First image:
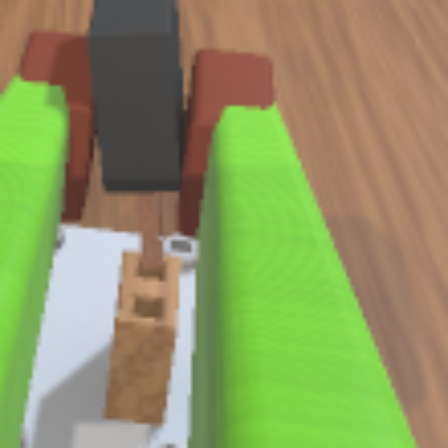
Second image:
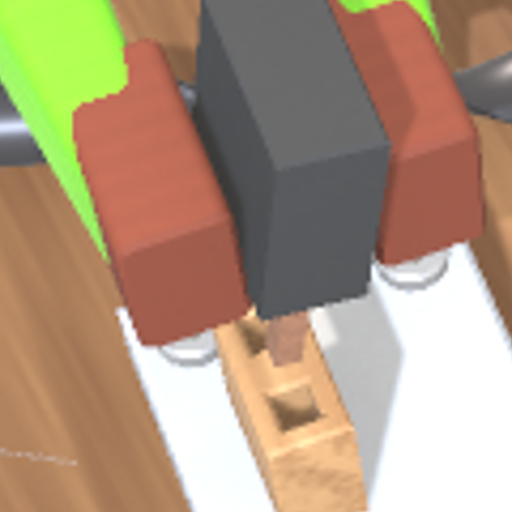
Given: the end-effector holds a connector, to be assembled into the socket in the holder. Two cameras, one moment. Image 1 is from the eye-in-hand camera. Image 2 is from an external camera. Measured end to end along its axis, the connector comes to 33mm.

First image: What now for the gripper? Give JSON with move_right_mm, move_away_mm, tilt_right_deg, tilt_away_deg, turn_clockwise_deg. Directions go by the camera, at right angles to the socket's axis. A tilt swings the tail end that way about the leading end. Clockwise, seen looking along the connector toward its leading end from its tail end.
{"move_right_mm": 0.0, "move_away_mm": 0.8, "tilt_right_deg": 10, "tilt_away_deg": 0, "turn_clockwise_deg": 0}
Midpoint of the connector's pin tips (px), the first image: (154, 243)
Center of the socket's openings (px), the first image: (149, 287)
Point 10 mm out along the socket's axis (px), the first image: (157, 222)
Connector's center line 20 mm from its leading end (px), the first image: (141, 103)
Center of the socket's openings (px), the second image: (279, 366)
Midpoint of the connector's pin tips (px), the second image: (267, 314)
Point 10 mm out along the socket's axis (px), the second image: (267, 306)
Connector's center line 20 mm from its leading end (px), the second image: (284, 171)
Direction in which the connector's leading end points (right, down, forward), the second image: [-0.18, 0.47, 0.86]
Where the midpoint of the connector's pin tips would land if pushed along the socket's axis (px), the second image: (277, 358)
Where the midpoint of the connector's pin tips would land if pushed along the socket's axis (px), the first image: (148, 290)
